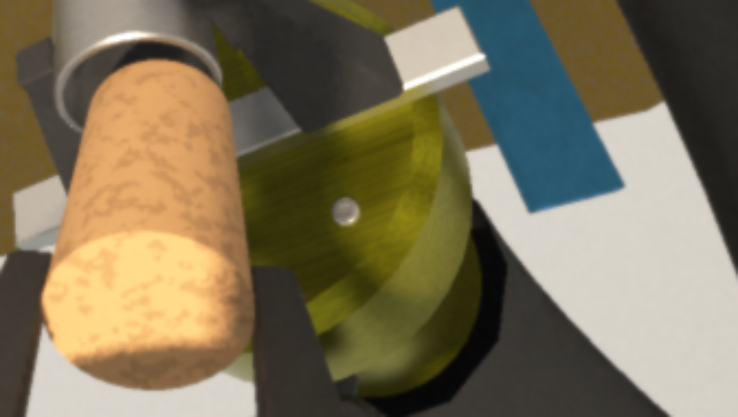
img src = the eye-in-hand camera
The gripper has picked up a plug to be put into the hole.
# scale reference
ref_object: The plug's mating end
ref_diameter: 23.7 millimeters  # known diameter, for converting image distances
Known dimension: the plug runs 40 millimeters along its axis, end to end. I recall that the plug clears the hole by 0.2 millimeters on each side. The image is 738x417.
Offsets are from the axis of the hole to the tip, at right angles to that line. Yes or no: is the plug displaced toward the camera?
No
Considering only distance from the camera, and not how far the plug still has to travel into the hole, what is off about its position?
It is too far from the camera
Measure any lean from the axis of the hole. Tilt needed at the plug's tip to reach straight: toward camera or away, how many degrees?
Toward, 17.2°
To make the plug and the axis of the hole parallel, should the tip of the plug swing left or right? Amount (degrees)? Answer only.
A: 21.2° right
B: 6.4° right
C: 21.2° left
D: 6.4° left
D
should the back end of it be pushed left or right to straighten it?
right
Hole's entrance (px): [139, 94]
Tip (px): [159, 121]
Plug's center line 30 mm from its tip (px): [151, 257]
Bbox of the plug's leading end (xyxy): [89, 60, 230, 179]
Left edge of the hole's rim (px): [63, 103]
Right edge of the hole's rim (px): [214, 84]
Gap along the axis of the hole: 4 mm
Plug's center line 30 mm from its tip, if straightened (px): [182, 299]
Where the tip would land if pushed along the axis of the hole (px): [157, 103]
